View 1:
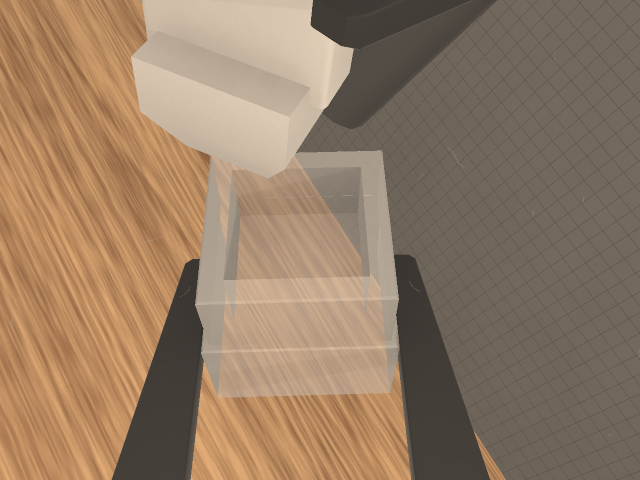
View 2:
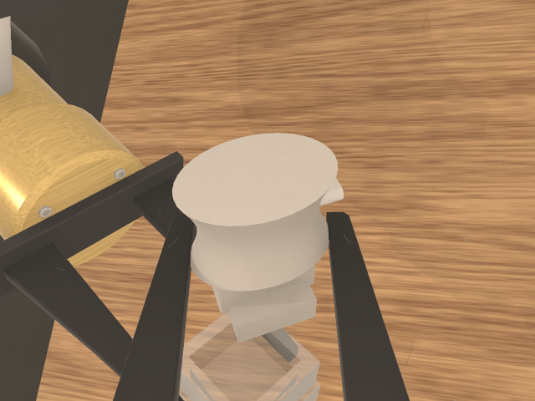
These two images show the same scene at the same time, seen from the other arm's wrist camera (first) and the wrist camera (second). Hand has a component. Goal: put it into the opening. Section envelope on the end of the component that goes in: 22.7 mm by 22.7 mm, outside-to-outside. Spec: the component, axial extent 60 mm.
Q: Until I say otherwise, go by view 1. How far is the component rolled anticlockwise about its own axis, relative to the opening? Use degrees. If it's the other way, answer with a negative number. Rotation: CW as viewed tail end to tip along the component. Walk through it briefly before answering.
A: Across its tip, its midline runs from (208, 117) to (288, 148)
Matched to the opening, that would run from (203, 130) to (292, 135)
So it's rolled about 25° clockwise
Final answer: -25
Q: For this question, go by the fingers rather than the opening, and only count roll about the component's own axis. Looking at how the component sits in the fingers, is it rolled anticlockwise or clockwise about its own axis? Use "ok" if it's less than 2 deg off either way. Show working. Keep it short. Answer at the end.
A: Across its tip, its midline runs from (208, 117) to (288, 148)
Square in the fingers, that would run from (218, 110) to (279, 157)
So it's rolled about 19° anticlockwise
Final answer: Anticlockwise
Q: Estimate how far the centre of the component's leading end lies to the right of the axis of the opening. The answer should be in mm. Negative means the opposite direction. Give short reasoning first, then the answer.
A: Tip at (248, 133), opening at (296, 219)
Gap along the axis ≈ 22.1 mm
Pushed straight in, it lands at (260, 217)
Its miss has a component of 35.9 px to the left
Scale that way ≈ 5.31 px/mm
Offset = 35.9 / 5.31 = 6.8 mm
Final answer: -6.8
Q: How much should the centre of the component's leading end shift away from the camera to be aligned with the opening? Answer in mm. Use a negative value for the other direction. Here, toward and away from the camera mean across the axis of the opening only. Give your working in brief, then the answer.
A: View 1: tip at (248, 133), opening at (296, 219)
View 2: tip at (264, 310), opening at (244, 358)
Let g be the gap along the axis, d the offset away from view 1's camera, and s the offset to the right in view 1
s ≈ -6.8 mm
In view 1 it looks 14.3 mm out along the axis: 0.61 g + 0.79 d + 0.04 s = 14.3
In view 2 it looks 14.2 mm out along the axis: 0.47 g - 0.56 d - 0.68 s = 14.2
Solving: g = 22.1 mm, d = 1.4 mm
Final answer: -1.4
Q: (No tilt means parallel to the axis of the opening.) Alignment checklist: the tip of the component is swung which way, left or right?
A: left
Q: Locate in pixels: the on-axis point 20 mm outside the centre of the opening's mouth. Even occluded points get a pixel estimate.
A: (291, 145)
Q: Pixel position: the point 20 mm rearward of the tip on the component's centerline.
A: (249, 25)
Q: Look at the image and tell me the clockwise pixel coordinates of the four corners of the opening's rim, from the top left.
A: (231, 170), (360, 166), (370, 276), (223, 280)
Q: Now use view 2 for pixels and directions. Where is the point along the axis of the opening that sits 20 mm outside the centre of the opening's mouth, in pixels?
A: (246, 325)
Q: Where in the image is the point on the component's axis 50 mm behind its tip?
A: (258, 204)
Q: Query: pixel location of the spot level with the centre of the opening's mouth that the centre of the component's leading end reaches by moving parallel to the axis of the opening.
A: (261, 347)
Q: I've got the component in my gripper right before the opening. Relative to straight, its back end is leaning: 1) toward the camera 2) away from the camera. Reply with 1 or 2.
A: 1
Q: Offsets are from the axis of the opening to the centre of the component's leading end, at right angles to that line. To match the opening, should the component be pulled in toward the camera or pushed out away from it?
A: Pulled in
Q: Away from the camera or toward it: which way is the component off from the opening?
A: away
